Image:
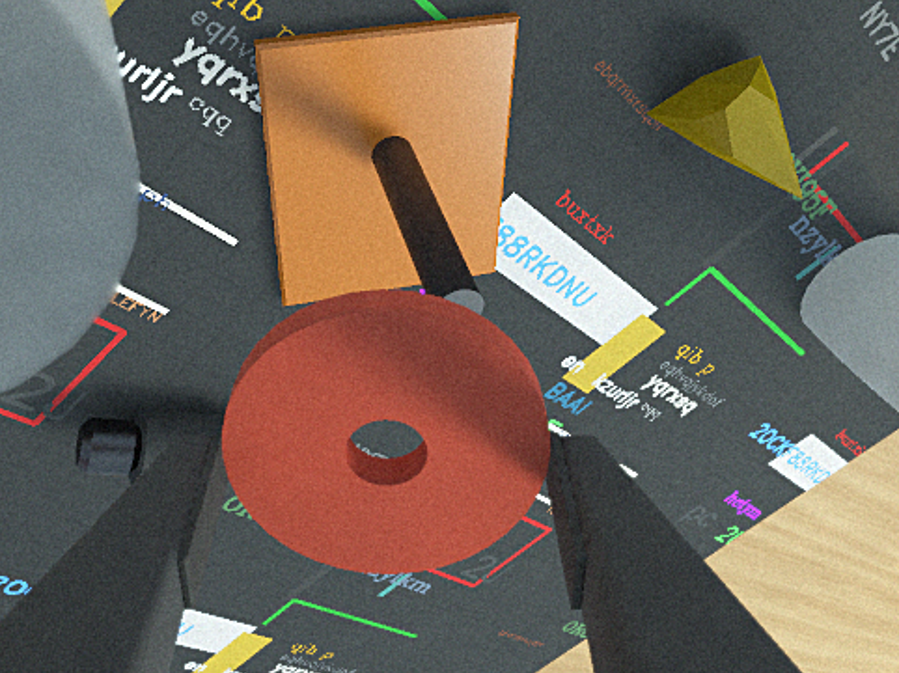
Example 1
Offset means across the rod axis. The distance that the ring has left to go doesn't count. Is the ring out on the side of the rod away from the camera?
No
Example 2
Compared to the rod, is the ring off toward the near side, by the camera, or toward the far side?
Toward the near side, 21 mm.
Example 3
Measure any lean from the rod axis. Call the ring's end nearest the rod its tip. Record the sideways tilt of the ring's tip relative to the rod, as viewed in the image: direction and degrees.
Right, 10°
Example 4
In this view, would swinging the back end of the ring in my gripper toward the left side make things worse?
Yes
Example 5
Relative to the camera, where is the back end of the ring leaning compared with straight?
Toward the camera
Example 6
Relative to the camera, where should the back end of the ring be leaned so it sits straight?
Away from the camera
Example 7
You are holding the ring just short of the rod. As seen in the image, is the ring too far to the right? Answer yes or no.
No
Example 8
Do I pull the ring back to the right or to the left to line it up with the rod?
right
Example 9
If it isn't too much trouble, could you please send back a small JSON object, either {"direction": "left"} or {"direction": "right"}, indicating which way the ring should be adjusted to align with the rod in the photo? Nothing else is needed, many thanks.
{"direction": "right"}
